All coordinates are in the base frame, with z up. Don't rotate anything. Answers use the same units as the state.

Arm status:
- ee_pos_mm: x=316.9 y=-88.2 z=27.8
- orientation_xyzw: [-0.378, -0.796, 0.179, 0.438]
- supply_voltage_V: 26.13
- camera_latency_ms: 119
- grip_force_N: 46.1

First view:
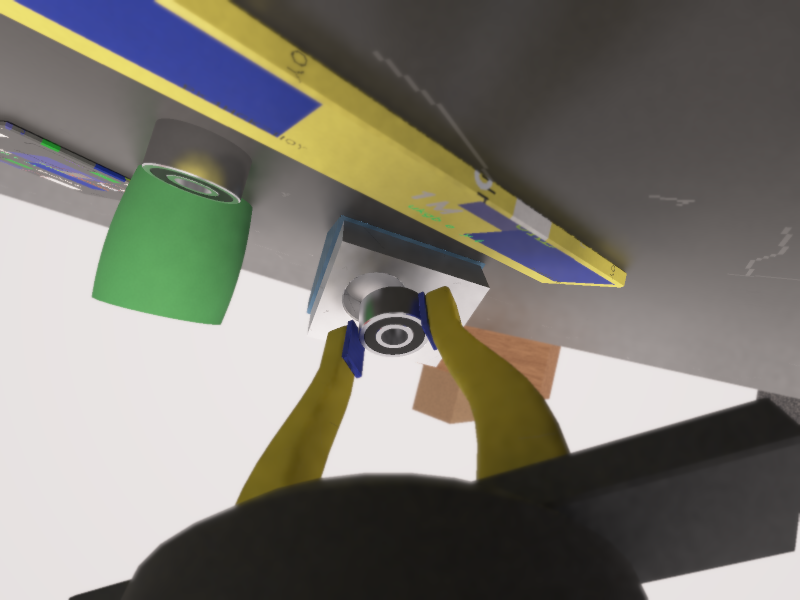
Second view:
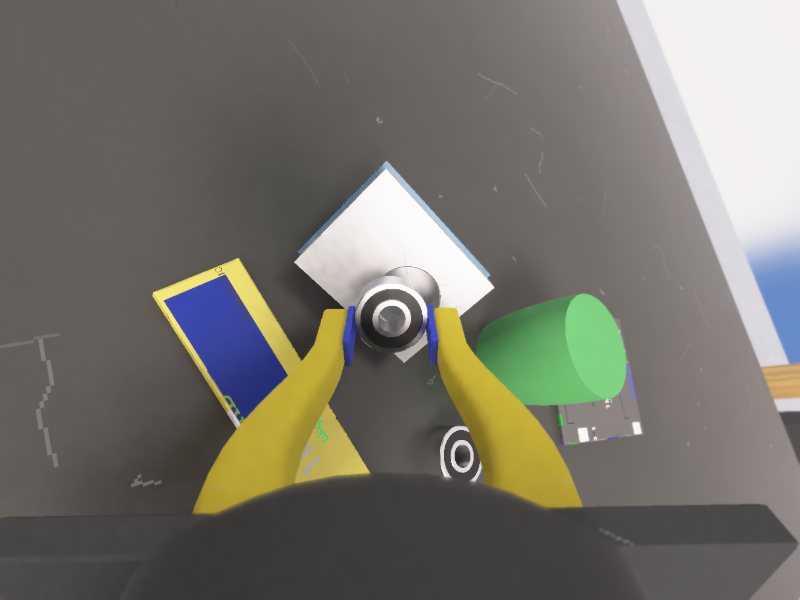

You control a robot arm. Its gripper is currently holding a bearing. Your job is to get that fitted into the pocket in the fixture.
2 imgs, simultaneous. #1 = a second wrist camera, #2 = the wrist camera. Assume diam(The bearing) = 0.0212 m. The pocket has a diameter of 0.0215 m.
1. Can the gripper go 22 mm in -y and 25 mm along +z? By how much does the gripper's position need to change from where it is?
x=0.0 y=-22.0 z=25.0
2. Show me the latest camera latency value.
119 ms
